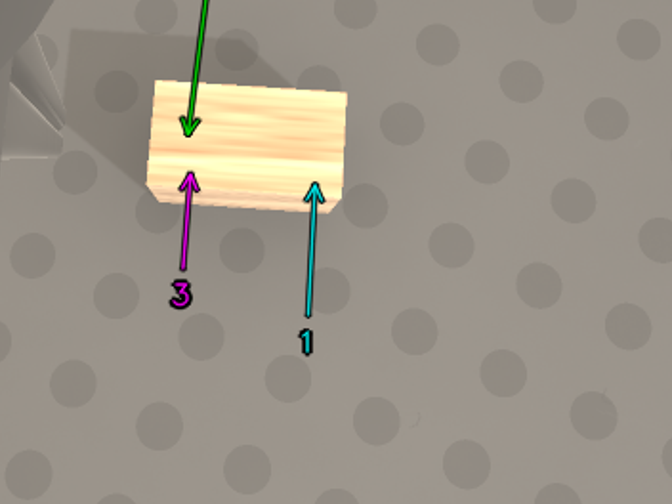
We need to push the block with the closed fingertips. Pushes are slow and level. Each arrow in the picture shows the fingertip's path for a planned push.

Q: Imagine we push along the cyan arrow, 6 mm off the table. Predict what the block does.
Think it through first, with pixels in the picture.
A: The push goes from [308, 315] to [315, 185].
In the picture, it goes mostly up.
The center of mass is at [247, 150]. Projected to the push's height, it's at [246, 156].
The push's line passes right of the center of mass.
Pushing up, right of the center of mass, turns it counterclockwise.
Answer: It slides, and turns counterclockwise by about 30° (seen from above).
